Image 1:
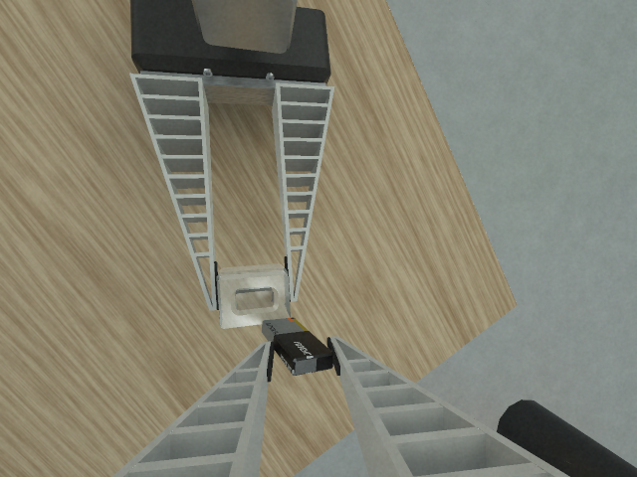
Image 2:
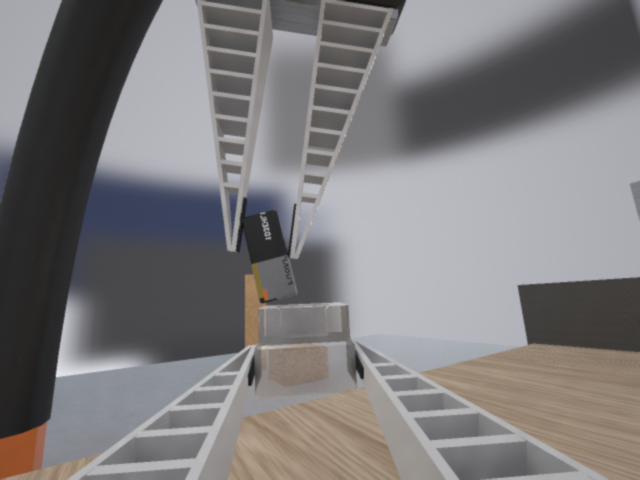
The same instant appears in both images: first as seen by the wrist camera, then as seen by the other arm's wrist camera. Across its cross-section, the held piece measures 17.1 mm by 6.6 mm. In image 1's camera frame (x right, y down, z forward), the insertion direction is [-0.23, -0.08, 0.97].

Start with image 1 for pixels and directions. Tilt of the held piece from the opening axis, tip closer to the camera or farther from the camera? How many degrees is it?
5° closer
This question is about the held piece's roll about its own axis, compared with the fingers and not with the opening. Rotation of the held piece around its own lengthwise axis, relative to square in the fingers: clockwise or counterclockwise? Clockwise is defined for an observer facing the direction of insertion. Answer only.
Clockwise
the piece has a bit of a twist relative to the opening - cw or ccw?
cw
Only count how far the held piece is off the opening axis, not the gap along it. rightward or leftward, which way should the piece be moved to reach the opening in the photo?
leftward
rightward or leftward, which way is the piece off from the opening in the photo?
rightward
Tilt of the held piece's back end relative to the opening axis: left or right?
Right
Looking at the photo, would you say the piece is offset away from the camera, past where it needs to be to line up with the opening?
Yes
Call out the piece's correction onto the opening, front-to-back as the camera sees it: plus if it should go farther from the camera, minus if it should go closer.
-14.1 mm
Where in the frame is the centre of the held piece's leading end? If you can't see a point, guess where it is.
[278, 324]
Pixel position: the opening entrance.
[255, 301]
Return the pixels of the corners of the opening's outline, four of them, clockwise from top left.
[234, 294], [274, 290], [275, 307], [235, 312]
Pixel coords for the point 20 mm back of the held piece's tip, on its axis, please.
[293, 341]
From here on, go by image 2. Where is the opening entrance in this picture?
[303, 305]
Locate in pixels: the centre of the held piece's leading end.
[279, 299]
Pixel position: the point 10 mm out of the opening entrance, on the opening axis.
[302, 281]
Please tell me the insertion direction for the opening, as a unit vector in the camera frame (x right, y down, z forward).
[0.04, 0.99, -0.15]
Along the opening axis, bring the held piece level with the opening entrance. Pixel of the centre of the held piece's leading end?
[279, 305]
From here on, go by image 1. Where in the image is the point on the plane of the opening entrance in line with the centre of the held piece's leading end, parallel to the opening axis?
[277, 322]
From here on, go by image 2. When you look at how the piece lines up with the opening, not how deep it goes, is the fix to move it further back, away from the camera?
No
